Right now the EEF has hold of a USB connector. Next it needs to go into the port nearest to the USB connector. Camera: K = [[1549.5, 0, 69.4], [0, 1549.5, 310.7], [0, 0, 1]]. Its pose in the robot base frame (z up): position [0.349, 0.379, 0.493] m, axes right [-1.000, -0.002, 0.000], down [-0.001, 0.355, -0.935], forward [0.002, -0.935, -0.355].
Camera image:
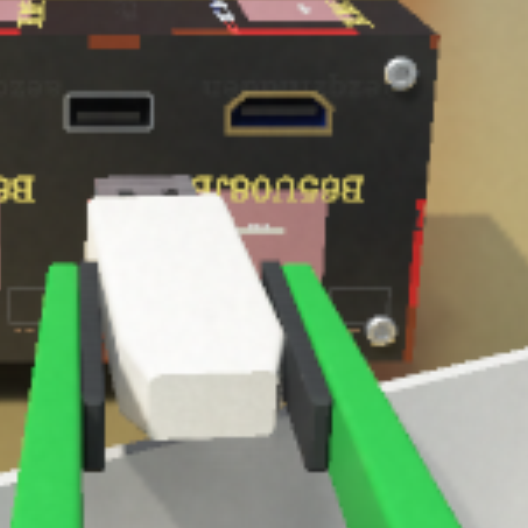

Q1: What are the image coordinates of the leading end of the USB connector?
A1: (141, 192)
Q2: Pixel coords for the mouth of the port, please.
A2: (108, 112)
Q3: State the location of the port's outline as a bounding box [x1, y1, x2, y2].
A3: [67, 96, 150, 128]
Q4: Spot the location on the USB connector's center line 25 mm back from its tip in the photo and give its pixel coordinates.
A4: (170, 278)
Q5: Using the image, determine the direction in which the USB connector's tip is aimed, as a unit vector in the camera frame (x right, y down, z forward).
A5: [-0.08, -0.44, 0.89]
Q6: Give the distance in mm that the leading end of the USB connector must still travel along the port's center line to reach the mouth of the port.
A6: Unclear from nearly end-on: probably 36 to 60 mm. A side view would settle it.
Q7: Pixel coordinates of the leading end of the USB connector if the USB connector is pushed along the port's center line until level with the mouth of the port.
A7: (129, 109)
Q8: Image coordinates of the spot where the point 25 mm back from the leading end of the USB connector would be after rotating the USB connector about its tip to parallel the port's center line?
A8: (151, 258)
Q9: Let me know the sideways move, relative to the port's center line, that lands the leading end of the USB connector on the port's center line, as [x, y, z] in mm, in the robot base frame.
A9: [3.0, 0.0, -0.4]
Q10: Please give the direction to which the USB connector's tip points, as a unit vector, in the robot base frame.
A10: [0.09, -0.99, 0.10]
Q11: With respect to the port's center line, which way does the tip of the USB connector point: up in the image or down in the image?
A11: Up
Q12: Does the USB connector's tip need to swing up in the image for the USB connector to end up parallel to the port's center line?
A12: No
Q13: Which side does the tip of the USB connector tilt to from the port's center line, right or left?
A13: Left
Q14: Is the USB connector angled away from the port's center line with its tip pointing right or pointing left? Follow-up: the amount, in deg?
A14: 5 degrees left
